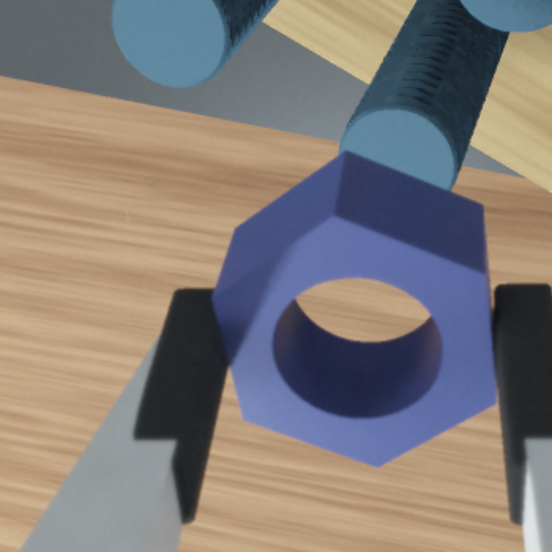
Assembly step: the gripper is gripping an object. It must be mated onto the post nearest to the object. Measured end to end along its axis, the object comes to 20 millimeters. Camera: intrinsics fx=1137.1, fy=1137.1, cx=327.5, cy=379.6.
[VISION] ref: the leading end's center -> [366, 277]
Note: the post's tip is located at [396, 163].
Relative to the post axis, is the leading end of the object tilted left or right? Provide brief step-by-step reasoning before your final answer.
Leading end at [366, 277]
20 mm back along its center line: [357, 350]
If it were straight, that would be at [335, 349]
The difference has a component of 19.9 px right
At about 6.91 px/mm, that's 19.9 / 6.91 = 2.9 mm
Its back end leans asin(2.9 / 20) = 8° that way, so its leading end points left
=> left
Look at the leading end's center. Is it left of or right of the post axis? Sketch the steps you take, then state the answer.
Leading end at [366, 277], post at [396, 163]
Gap along the axis ≈ 42.2 mm
Pushed straight on, it lands at [417, 158]
Its miss has a component of 17.5 px right
Scale that way ≈ 5.33 px/mm
Offset = 17.5 / 5.33 = 3.3 mm
=> right
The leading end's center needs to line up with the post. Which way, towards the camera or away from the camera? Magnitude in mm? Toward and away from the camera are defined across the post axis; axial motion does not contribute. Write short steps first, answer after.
Leading end at [366, 277], post at [396, 163]
Gap along the axis ≈ 42.2 mm
Pushed straight on, it lands at [417, 158]
Its miss has a component of 13.0 px towards the camera
Scale that way ≈ 4.78 px/mm
Offset = 13.0 / 4.78 = 2.7 mm
=> 2.7 mm away
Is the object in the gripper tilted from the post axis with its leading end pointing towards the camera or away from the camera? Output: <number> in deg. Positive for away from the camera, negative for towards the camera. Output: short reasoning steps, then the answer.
If it were straight, the object would be seen about 35° from end-on
It's seen about 32° from end-on
Its back end leans 35 - 32 = 3° towards the camera, so its leading end points away from the camera
=> 3
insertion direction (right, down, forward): [0.25, -0.59, 0.76]
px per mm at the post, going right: 5.3
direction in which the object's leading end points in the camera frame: [0.10, -0.60, 0.80]
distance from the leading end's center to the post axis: 4.3 mm
